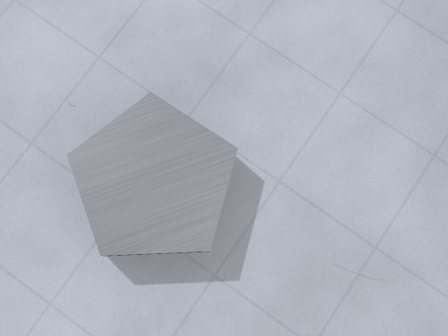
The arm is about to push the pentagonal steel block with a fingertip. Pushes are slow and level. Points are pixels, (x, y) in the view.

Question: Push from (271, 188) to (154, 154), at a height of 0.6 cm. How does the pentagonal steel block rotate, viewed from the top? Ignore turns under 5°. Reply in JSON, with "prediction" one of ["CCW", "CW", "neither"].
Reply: {"prediction": "CCW"}
